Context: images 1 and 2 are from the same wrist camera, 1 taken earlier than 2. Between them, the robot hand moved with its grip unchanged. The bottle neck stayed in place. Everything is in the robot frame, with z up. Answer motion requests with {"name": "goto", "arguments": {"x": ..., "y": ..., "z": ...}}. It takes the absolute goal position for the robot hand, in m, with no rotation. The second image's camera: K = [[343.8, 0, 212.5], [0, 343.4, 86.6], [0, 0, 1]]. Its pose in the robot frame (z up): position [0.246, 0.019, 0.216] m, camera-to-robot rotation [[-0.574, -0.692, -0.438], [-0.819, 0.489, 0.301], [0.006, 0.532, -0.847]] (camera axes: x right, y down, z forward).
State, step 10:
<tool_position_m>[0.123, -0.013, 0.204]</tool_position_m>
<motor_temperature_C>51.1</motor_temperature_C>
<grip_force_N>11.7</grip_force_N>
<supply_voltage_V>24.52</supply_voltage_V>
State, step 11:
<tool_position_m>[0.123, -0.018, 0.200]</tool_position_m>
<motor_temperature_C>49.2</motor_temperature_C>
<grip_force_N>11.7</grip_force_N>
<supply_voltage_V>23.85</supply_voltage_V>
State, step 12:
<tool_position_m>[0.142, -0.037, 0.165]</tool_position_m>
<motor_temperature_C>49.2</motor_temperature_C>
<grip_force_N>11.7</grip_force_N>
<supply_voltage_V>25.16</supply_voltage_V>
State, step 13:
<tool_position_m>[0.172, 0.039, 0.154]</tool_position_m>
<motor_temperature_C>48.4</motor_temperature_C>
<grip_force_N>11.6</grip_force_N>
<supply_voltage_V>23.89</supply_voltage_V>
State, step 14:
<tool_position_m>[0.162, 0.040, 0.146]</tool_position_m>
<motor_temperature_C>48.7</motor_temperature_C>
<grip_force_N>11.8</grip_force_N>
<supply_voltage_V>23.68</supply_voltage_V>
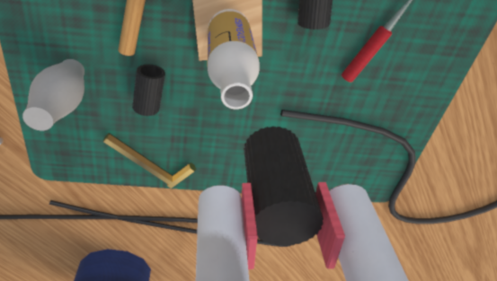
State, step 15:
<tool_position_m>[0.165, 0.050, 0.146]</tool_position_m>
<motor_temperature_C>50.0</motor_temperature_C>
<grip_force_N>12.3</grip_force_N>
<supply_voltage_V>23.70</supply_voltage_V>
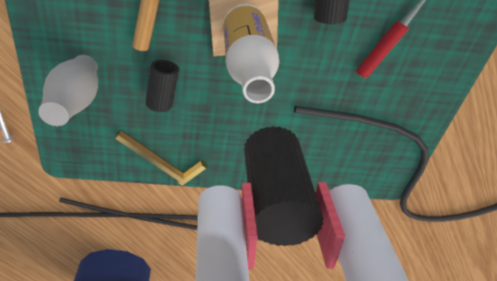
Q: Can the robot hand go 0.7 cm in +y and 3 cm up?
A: {"name": "goto", "arguments": {"x": 0.165, "y": 0.057, "z": 0.176}}

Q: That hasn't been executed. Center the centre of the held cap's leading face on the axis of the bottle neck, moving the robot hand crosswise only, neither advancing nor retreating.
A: {"name": "goto", "arguments": {"x": 0.165, "y": 0.050, "z": 0.146}}

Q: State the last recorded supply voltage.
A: 23.70 V
